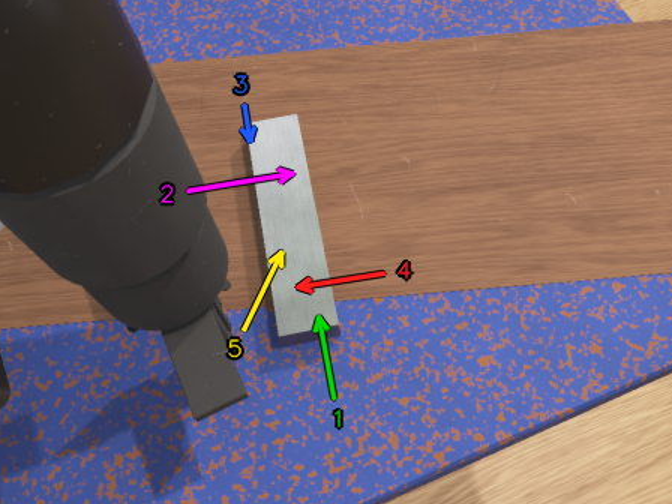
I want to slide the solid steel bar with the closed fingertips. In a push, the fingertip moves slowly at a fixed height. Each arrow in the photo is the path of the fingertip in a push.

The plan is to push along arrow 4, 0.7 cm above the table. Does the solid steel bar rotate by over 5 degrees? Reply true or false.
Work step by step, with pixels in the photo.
The push goes from (383, 273) to (298, 287).
In the photo, it goes mostly left.
The center of mass is at (290, 222).
The push's line passes below the center of mass.
Pushing left, below the center of mass, turns it clockwise.
Answer: true
